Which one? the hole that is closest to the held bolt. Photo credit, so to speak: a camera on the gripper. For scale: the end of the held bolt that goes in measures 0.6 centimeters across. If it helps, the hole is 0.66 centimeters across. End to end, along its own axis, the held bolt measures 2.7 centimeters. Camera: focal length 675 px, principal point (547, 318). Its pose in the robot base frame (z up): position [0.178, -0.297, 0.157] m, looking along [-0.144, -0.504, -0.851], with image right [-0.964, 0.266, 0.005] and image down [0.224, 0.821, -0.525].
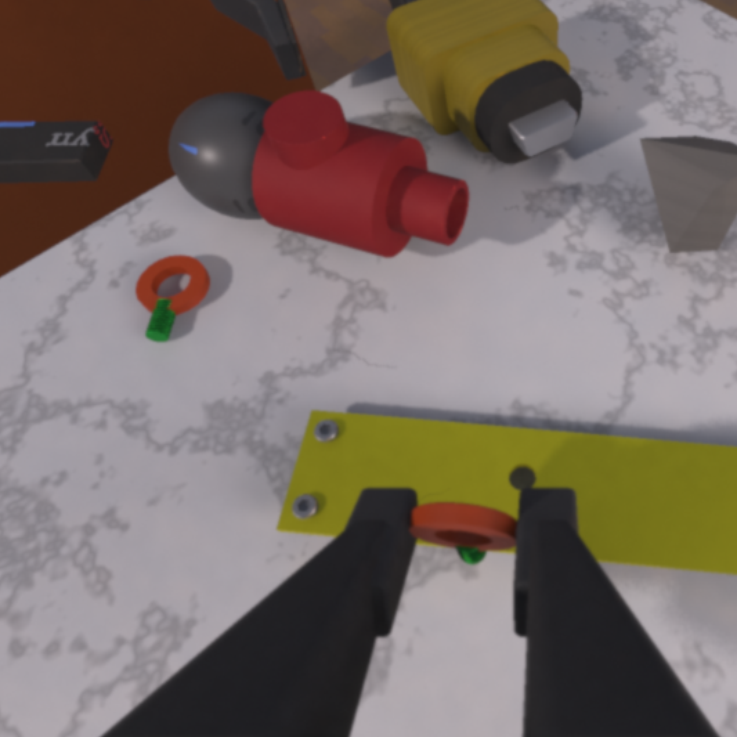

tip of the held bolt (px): (473, 549)
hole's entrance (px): (522, 477)
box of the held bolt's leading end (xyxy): [458, 535, 487, 564]
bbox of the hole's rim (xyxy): [508, 463, 536, 490]
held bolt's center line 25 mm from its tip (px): (460, 515)
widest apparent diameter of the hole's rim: 28 px
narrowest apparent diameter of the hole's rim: 27 px
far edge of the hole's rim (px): (519, 464)
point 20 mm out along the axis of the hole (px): (519, 446)
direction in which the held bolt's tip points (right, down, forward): [-0.01, 0.52, 0.85]
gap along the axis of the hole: 16 mm
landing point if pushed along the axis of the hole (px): (479, 566)
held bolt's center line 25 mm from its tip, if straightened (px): (459, 515)
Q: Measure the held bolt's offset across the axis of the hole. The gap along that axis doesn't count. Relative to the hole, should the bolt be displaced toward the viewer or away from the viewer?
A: Away from the viewer
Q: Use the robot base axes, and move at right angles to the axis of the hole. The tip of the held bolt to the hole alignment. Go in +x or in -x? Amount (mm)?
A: -x, 14 mm
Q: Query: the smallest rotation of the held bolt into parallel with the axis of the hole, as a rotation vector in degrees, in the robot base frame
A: [0, 0, 0]
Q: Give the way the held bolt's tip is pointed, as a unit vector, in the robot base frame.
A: [0.00, 0.00, -1.00]
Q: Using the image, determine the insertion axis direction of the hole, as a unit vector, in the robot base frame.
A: [0.00, 0.00, -1.00]
